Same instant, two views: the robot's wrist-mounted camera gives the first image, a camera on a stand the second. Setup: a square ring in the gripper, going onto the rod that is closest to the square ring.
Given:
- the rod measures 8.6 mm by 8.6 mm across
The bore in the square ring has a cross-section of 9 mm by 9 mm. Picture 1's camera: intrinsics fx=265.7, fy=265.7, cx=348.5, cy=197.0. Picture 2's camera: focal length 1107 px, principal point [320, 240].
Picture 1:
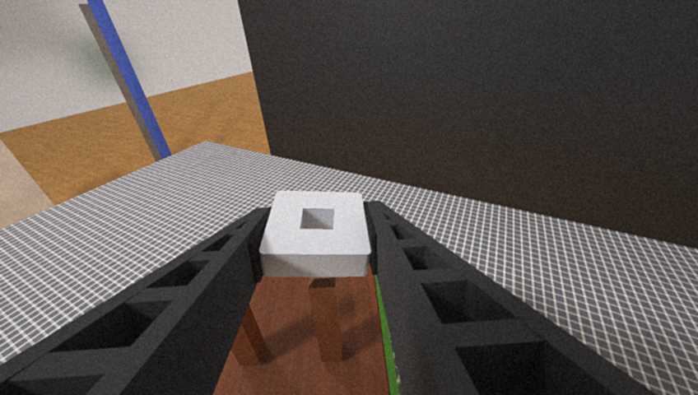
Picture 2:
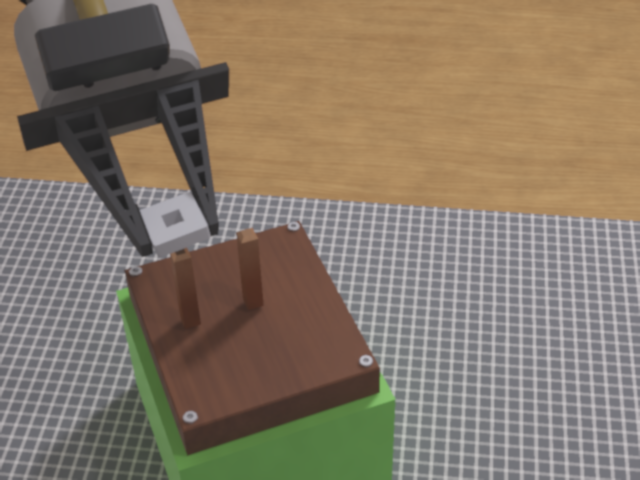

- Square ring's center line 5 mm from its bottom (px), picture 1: [318, 227]
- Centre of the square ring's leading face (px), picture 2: [176, 230]
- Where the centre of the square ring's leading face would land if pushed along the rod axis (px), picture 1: [322, 272]
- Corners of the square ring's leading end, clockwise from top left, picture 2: [142, 223], [193, 203], [211, 238], [158, 258]
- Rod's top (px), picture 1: [321, 272]
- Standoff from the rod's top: 1.40 cm
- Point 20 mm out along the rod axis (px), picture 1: [315, 225]
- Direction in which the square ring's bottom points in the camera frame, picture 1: [-0.07, 0.82, 0.57]
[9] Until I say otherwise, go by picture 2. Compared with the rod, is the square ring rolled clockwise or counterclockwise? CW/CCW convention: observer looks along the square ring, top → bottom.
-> Counterclockwise
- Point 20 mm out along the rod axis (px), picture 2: [175, 221]
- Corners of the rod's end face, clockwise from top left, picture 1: [315, 267], [329, 266], [328, 278], [313, 278]
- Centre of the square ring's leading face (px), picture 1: [317, 240]
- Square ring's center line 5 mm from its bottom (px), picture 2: [174, 223]
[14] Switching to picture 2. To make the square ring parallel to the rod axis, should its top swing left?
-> No
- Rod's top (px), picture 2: [179, 251]
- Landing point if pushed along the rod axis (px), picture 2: [179, 251]
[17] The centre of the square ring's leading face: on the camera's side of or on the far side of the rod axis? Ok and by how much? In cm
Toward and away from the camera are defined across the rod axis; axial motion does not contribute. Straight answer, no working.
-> Camera's side, 0.01 cm
